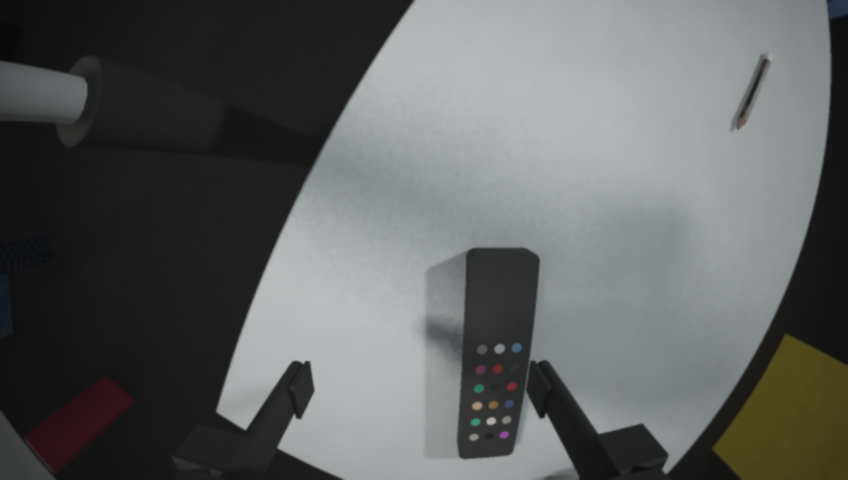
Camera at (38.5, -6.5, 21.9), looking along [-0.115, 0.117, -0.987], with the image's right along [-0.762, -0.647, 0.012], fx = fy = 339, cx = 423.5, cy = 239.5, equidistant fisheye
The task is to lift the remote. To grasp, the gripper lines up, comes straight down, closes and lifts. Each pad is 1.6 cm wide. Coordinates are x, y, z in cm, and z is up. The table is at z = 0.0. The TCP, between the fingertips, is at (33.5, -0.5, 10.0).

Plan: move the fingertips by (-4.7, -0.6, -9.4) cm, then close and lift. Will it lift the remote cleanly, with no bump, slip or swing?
Yes

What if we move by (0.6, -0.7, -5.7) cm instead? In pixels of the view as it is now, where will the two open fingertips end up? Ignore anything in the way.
(339, 308) and (499, 308)

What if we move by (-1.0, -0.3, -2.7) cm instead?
(348, 355) and (530, 352)
